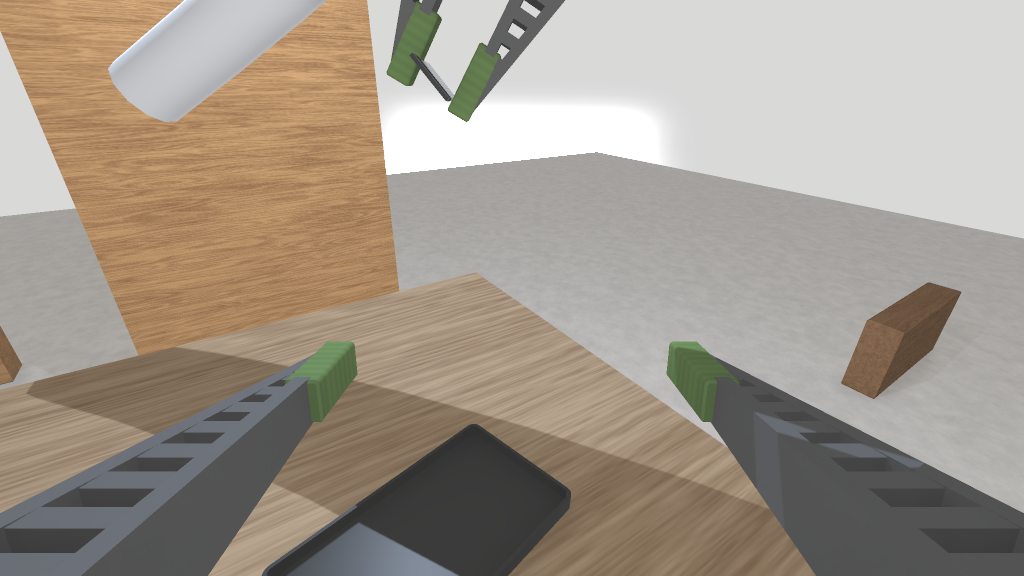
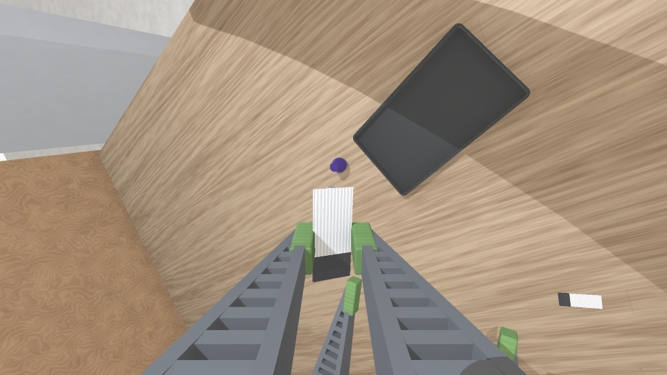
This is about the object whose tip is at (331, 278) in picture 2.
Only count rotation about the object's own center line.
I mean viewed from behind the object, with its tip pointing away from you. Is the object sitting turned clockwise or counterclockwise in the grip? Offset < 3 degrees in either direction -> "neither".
counterclockwise

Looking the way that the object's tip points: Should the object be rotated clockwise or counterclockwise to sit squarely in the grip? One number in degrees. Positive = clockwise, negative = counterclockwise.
21

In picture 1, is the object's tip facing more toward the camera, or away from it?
toward

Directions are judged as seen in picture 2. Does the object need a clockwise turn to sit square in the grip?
yes
